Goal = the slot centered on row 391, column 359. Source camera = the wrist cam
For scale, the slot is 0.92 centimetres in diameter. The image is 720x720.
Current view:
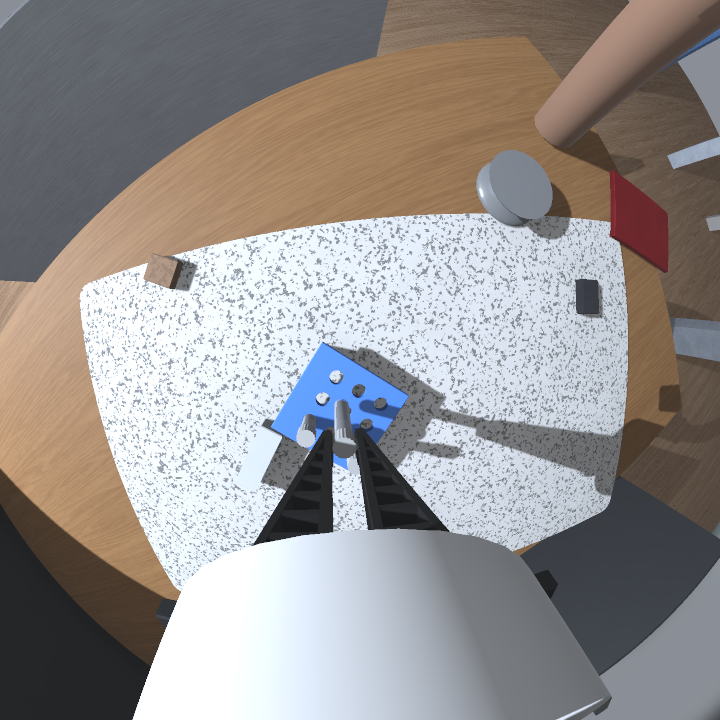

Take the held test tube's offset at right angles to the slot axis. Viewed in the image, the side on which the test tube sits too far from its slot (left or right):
Left

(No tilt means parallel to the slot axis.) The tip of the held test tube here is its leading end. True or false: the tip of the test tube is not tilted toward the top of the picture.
False

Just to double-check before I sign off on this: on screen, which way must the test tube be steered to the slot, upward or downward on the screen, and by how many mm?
Upward, 5.7 mm
